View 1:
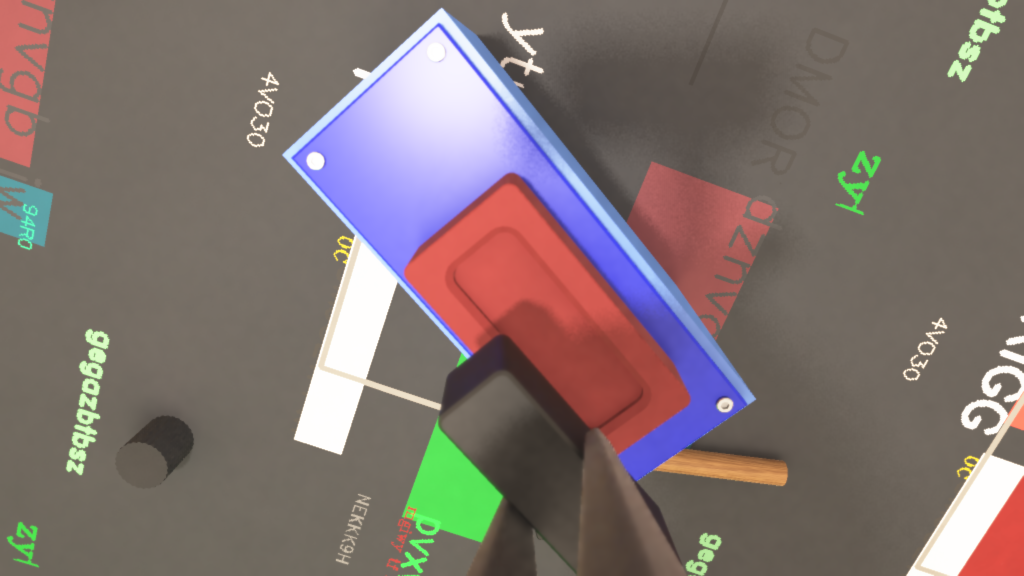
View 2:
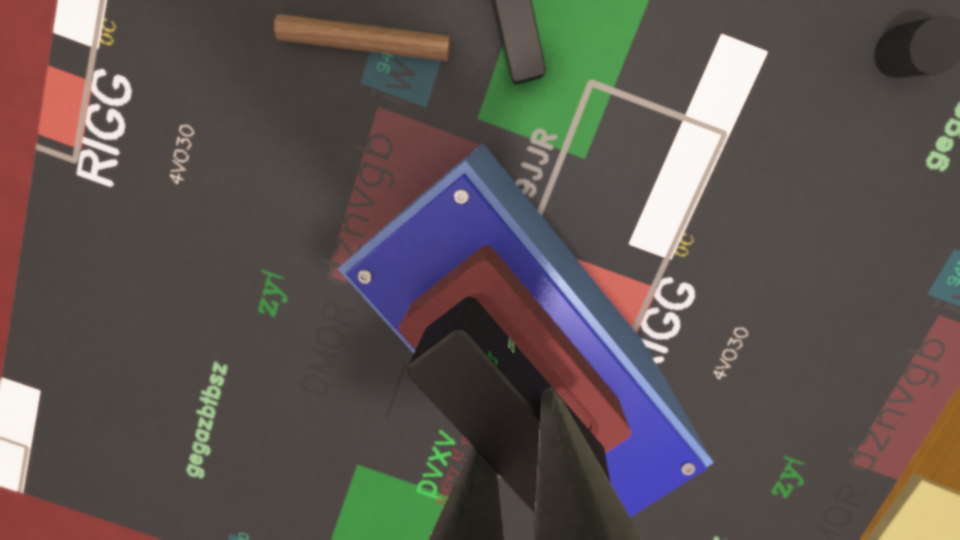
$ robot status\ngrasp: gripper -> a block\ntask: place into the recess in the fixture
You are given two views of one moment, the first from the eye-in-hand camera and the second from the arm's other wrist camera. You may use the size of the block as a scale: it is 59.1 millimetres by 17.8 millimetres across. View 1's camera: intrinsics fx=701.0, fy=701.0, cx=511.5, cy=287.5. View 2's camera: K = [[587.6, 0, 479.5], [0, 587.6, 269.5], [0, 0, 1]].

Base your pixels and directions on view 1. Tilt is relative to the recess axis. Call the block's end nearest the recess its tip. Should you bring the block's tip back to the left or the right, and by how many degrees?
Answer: The right, 3°
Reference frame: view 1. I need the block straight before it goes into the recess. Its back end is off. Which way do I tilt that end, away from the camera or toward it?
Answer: Away from the camera.
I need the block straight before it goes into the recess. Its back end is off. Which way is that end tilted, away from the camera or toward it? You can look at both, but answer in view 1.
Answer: Toward the camera.
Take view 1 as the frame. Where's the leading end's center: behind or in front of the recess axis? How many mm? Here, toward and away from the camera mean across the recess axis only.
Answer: Behind, 13.6 mm
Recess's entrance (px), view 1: (550, 338)
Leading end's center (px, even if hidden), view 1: (556, 446)
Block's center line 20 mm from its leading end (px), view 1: (563, 492)
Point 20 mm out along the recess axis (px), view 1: (552, 367)
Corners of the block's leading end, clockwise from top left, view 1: (446, 378), (502, 333), (659, 511), (605, 550)
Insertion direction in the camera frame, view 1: [0.03, -0.29, 0.96]
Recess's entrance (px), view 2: (516, 382)
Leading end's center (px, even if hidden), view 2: (516, 391)
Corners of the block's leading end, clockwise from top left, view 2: (424, 331), (471, 295), (604, 449), (557, 479)
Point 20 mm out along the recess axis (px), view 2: (517, 411)
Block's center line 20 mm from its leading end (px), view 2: (513, 432)
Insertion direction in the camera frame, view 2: [0.05, -0.26, 0.97]
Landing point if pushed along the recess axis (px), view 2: (515, 344)
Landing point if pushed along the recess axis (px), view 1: (551, 384)
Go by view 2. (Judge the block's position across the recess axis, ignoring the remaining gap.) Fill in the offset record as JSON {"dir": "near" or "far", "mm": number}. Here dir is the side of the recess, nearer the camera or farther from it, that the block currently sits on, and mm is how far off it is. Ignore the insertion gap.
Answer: {"dir": "near", "mm": 13.6}
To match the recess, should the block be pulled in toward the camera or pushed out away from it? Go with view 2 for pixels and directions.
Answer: Pushed out
